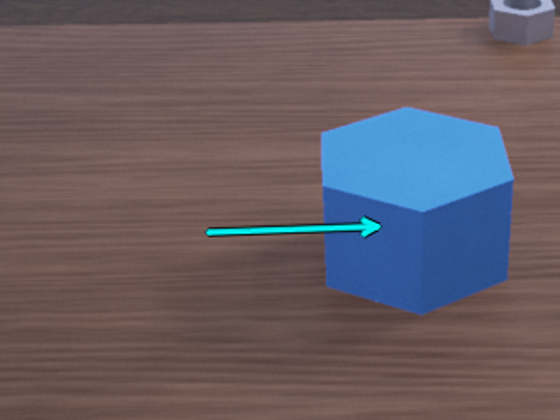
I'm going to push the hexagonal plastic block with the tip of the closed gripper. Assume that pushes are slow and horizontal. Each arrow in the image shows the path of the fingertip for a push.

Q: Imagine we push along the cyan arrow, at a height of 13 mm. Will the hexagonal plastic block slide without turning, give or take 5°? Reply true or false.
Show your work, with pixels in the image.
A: The push goes from [209, 232] to [377, 226].
In the image, it goes mostly right.
The center of mass is at [413, 205]. Projected to the push's height, it's at [413, 224].
The push's line passes through the center of mass.
Pushing right, through the center of mass, slides it with almost no turn.
Answer: true
